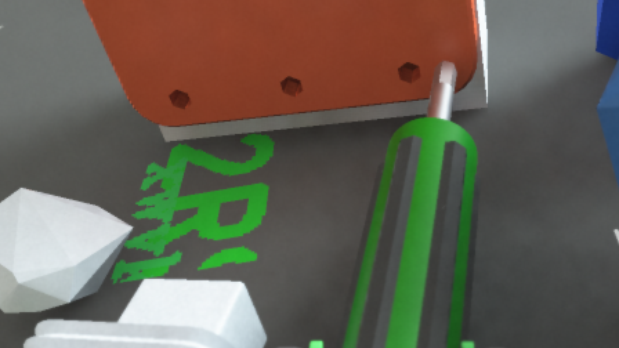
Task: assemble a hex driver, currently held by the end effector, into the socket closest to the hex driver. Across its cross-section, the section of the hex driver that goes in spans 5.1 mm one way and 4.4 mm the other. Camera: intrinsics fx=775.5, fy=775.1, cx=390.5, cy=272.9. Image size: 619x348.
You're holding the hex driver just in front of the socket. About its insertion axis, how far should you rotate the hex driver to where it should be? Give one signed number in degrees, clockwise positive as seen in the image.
+8°
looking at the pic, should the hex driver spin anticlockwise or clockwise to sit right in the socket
clockwise
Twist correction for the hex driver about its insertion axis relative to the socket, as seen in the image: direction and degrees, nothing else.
clockwise 8°
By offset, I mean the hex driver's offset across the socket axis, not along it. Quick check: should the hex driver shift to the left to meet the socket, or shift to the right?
It should shift to the left.
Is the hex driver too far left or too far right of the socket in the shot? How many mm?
Right, 8.3 mm
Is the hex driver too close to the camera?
Yes.
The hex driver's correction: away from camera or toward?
Away from the camera.
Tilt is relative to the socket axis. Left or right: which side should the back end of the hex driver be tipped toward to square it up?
Right
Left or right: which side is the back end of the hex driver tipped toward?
Left
